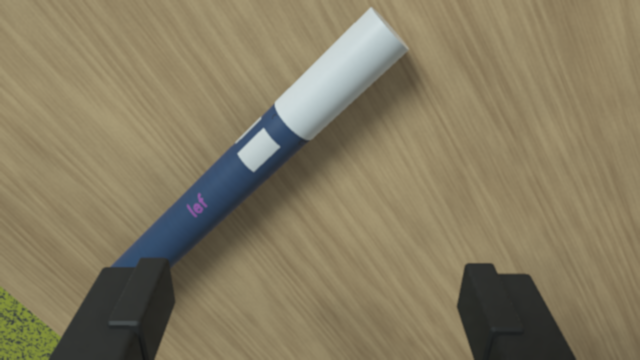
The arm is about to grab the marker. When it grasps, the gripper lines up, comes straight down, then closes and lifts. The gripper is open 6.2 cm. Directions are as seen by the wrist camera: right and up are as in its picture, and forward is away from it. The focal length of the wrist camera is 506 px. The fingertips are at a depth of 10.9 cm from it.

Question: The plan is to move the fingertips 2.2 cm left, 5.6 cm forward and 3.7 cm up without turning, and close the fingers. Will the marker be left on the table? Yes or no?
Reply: No

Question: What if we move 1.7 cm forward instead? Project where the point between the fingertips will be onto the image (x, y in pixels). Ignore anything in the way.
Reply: (317, 269)

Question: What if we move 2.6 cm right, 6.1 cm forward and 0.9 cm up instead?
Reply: (396, 219)

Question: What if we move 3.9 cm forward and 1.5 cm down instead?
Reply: (317, 306)

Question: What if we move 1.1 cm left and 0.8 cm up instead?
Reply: (267, 245)

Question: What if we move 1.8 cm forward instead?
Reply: (317, 268)

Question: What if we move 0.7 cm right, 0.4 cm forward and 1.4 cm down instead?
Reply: (349, 340)

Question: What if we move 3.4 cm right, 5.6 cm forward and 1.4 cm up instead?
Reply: (422, 203)
